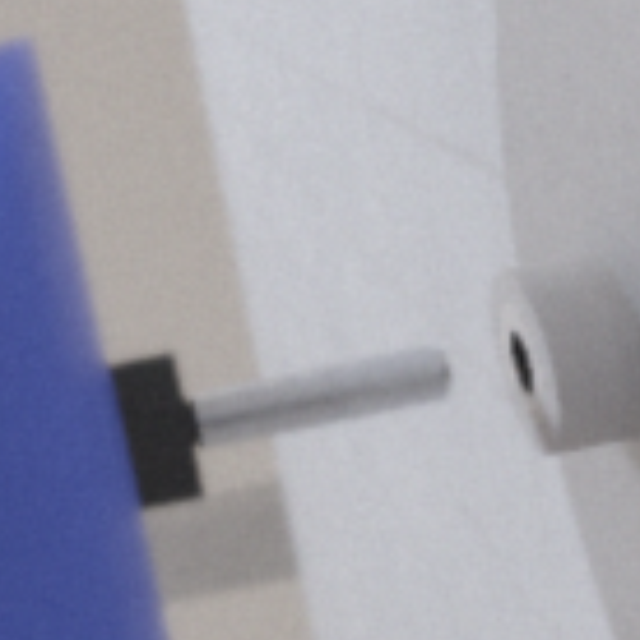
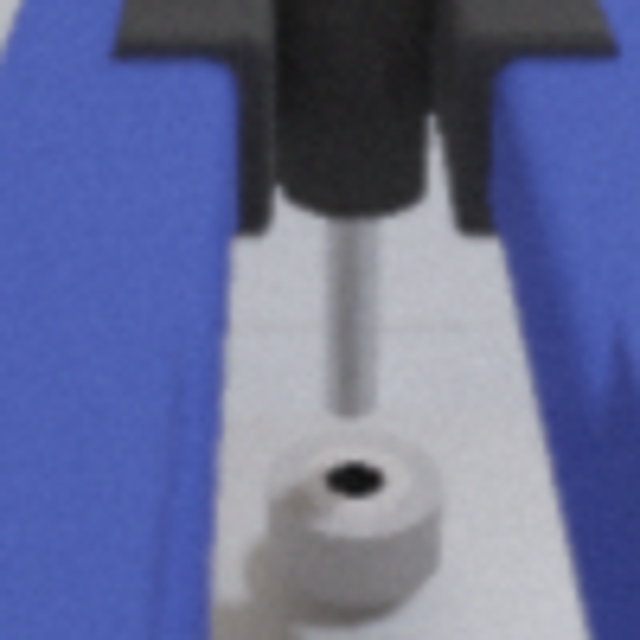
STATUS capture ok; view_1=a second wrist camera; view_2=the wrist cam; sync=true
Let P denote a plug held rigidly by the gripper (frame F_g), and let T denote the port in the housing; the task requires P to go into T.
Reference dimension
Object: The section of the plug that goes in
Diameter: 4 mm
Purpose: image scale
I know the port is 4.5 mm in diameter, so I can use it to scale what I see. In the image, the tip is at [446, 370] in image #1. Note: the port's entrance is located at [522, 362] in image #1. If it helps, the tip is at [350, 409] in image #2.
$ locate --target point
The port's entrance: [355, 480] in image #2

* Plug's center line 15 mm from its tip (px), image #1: [232, 414]
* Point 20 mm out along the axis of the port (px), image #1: [229, 422]
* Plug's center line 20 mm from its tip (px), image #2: [353, 159]
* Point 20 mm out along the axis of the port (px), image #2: [358, 234]
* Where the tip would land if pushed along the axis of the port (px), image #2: [350, 463]
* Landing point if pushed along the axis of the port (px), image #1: [512, 356]
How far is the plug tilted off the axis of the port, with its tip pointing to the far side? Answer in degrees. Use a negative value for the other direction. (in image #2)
0
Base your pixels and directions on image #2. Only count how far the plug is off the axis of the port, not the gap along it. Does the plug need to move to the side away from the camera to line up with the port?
No
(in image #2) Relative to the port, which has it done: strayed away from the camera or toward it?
away
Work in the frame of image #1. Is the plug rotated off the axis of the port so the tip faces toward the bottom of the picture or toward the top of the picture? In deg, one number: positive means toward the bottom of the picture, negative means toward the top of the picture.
0
